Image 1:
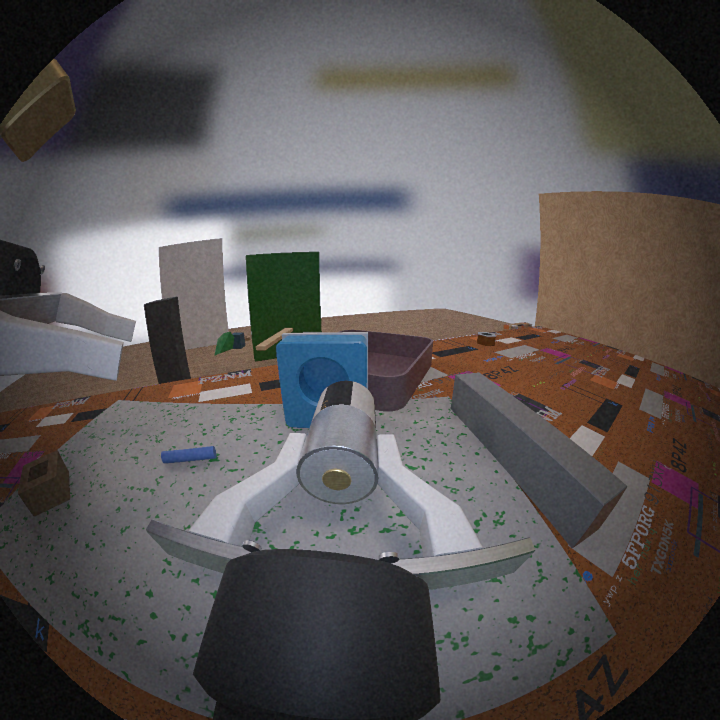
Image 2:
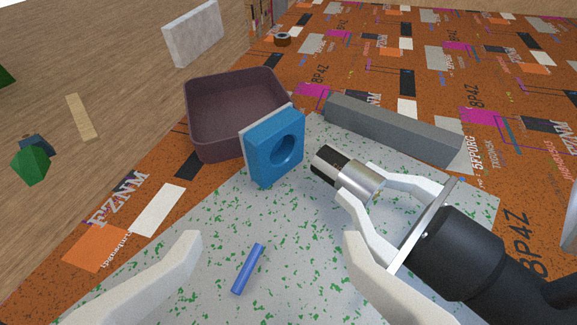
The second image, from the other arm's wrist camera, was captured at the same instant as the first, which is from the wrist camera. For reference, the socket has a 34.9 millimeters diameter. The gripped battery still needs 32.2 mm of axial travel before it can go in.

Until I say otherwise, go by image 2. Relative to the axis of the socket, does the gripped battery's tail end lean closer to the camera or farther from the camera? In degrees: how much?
0.0°
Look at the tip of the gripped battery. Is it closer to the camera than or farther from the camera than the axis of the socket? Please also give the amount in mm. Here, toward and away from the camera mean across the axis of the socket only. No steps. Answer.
11.7 mm farther
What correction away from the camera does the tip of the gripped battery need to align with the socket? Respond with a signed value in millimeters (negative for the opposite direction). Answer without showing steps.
-11.7
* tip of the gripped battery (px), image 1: (346, 406)
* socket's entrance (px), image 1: (322, 383)
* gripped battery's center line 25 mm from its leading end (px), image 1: (343, 429)
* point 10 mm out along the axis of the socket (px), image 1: (319, 389)
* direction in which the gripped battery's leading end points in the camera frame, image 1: [0.02, -0.32, 0.95]
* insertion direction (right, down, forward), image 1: [0.02, -0.32, 0.95]
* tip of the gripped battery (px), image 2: (321, 157)
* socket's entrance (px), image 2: (284, 151)
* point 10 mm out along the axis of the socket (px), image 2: (291, 156)
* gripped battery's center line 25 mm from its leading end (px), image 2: (341, 171)
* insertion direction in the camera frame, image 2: [-0.70, -0.53, 0.48]
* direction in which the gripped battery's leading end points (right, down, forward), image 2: [-0.70, -0.53, 0.48]
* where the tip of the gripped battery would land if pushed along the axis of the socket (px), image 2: (297, 141)
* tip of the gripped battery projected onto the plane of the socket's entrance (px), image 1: (349, 384)
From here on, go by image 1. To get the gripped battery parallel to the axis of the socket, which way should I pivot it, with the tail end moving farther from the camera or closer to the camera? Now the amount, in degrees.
0.0°
